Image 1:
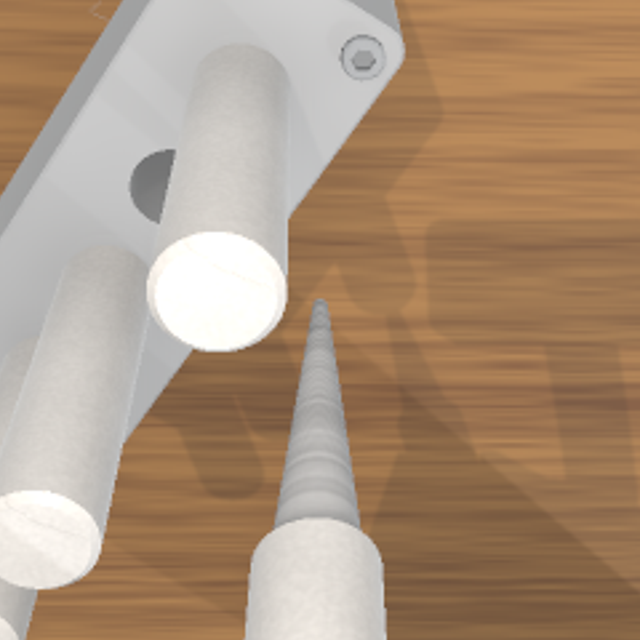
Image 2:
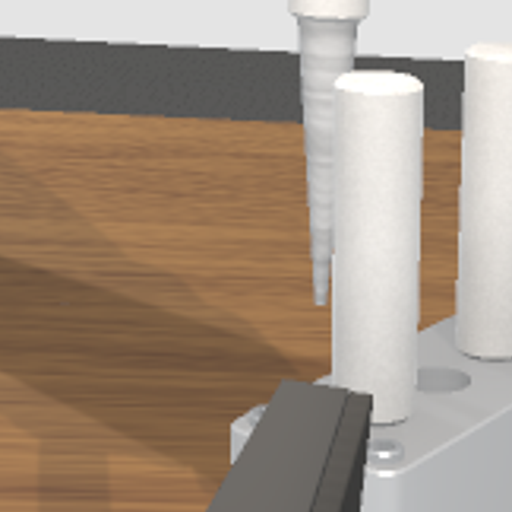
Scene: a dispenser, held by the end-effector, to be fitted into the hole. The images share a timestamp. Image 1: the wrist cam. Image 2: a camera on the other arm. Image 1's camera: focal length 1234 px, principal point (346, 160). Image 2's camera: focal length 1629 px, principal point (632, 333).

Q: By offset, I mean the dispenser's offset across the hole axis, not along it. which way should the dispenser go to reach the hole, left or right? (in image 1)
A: left
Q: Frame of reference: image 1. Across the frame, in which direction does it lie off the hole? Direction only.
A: right
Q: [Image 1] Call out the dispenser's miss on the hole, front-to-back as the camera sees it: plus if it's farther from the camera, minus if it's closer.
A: +13 mm
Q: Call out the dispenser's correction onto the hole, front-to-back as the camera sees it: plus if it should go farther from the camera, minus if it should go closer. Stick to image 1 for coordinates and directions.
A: -13 mm
